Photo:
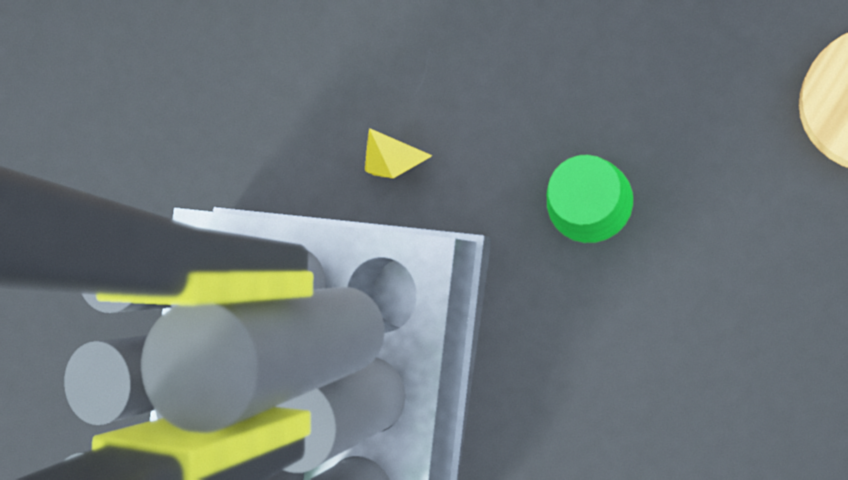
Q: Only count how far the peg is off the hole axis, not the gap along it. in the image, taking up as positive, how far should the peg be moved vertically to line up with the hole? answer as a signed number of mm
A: +8 mm
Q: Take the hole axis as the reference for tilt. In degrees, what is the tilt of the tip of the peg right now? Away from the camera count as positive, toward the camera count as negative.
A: +4°
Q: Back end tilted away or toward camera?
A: toward
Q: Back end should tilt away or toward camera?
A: away
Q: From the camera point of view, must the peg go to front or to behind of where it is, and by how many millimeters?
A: To behind, 1 mm
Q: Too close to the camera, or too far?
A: Too close.
